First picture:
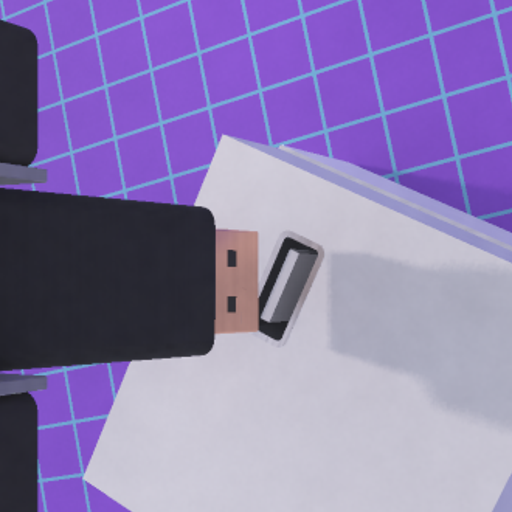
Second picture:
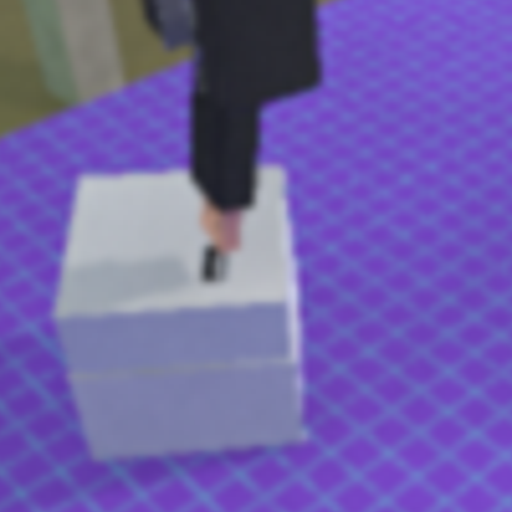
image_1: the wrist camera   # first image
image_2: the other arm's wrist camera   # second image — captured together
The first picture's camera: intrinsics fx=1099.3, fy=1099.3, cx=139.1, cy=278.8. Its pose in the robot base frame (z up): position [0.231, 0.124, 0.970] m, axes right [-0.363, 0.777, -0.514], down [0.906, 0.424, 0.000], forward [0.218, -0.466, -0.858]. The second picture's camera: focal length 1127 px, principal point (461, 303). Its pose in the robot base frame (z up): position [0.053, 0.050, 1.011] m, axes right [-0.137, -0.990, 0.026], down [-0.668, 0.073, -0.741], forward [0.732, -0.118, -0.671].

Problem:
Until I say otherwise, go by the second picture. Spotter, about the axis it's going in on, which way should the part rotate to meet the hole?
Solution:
Clockwise
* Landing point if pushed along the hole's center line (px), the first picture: (269, 281)
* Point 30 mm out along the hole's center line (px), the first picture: (164, 291)
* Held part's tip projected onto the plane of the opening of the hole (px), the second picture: (224, 262)
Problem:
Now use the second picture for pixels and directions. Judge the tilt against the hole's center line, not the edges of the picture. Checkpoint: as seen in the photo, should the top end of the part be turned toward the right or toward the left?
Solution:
left
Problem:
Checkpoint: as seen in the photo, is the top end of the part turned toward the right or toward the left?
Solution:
right
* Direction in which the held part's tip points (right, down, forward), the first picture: [0.65, 0.01, 0.76]
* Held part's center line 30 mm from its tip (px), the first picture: (70, 280)
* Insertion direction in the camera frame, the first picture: [0.51, 0.00, 0.86]
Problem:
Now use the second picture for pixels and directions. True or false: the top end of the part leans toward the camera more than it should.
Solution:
False
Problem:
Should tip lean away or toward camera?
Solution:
away
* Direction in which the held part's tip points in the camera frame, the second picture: [-0.16, 0.78, 0.60]
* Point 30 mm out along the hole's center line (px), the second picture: (197, 154)
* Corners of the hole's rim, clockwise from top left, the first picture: (285, 235), (319, 251), (280, 342), (247, 324)
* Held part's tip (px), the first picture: (243, 281)
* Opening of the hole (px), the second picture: (214, 263)
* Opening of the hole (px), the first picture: (282, 289)
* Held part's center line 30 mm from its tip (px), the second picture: (225, 120)
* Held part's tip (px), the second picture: (220, 237)
